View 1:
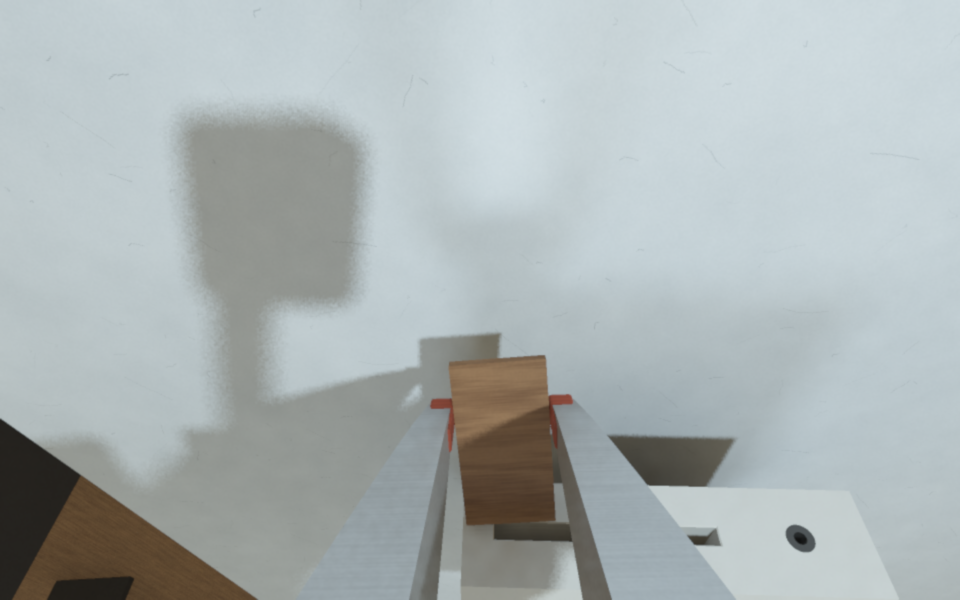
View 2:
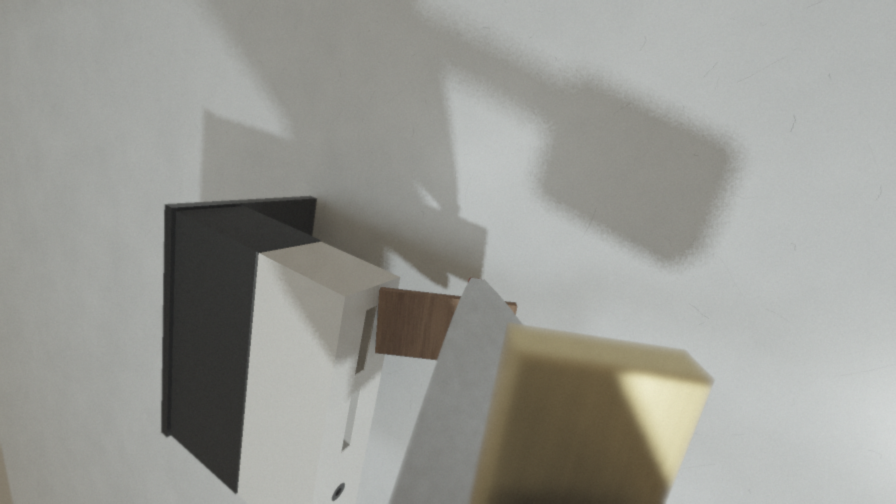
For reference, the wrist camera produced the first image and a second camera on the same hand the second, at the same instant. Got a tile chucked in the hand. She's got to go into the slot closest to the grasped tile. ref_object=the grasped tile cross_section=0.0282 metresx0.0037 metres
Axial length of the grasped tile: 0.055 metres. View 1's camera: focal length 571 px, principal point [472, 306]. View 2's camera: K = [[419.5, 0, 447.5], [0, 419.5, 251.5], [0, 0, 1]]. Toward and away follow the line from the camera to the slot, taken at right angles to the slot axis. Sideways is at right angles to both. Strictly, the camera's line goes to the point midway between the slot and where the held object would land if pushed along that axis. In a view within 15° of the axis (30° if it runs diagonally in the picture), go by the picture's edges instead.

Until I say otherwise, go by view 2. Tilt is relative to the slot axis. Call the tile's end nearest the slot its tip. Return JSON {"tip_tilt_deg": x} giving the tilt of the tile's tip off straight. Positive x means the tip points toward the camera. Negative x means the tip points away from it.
{"tip_tilt_deg": 21}

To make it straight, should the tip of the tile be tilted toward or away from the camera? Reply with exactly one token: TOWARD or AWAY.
AWAY

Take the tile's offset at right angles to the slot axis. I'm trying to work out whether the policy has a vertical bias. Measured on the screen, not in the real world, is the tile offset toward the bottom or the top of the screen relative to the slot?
Top

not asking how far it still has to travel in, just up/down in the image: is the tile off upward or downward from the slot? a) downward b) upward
b

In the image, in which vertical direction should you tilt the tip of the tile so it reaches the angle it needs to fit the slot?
Up
